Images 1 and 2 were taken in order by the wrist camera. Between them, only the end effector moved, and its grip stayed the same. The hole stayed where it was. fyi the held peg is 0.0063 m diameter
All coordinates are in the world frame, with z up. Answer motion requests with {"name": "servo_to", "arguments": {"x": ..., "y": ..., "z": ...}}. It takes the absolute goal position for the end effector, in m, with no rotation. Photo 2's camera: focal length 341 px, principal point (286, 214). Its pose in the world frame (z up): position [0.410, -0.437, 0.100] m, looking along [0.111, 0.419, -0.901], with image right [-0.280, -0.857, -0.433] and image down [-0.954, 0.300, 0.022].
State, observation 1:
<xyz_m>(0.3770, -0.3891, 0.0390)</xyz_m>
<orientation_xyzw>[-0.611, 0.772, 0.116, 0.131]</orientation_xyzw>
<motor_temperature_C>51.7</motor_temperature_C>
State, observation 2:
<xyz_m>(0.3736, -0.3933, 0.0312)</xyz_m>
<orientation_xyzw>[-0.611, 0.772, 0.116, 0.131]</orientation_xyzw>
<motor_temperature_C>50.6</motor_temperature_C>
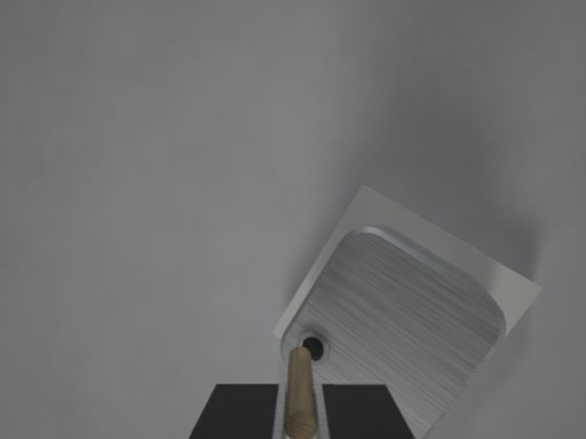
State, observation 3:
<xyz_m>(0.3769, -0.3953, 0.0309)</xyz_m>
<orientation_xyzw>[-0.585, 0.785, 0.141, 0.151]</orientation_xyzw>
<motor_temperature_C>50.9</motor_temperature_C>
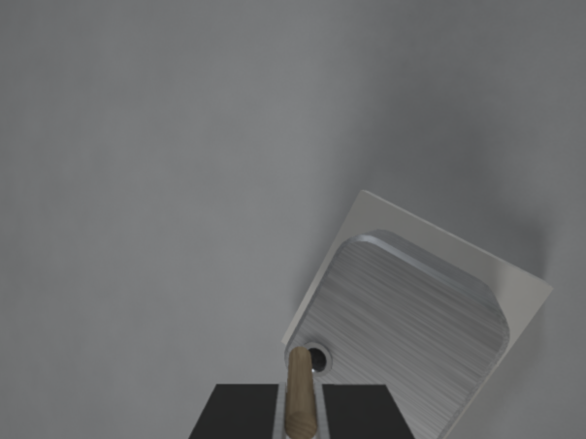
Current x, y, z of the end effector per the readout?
(0.3769, -0.3953, 0.0309)
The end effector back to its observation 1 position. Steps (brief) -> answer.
Now at (0.3769, -0.3953, 0.0309)
Move by (0.0001, 0.0062, 0.0081)
x: 0.3769 + 0.0001 = 0.3770
y: -0.3953 + 0.0062 = -0.3891
z: 0.0309 + 0.0081 = 0.0390
So: {"name": "servo_to", "arguments": {"x": 0.3770, "y": -0.3891, "z": 0.0390}}
